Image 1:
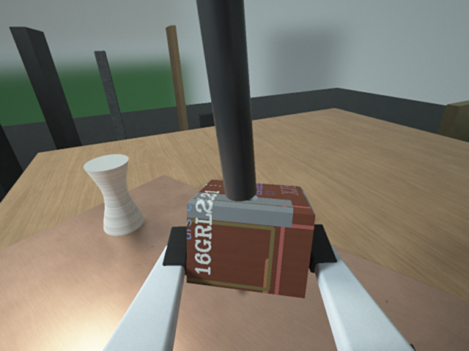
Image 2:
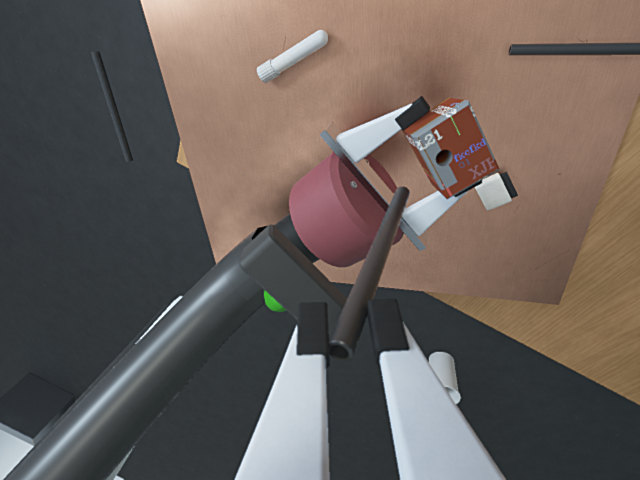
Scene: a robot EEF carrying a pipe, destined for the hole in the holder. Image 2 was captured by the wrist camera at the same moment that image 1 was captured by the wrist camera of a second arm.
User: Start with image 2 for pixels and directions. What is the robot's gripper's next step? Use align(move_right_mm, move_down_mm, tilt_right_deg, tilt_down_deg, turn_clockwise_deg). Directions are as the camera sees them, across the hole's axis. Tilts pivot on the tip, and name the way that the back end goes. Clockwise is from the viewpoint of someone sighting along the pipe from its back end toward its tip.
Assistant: align(23.5, -17.1, 20, -6, 0)
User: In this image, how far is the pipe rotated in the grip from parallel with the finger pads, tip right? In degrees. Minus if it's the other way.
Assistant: 21.1
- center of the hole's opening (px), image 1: (245, 196)
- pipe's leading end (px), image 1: (240, 191)
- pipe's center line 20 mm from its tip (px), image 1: (232, 113)
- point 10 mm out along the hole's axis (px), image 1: (246, 170)
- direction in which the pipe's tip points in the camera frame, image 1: [0.10, 0.85, 0.52]
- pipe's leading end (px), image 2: (402, 193)
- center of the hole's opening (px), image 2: (444, 158)
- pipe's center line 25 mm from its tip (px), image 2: (394, 212)
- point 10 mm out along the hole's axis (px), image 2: (450, 162)
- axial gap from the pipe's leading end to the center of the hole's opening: 10 mm
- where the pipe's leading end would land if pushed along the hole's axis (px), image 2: (398, 187)
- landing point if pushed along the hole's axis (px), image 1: (238, 230)
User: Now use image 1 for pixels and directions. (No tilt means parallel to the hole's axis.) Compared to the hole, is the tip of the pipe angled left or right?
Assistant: Right.
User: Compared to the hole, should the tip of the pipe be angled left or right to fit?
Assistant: Left.
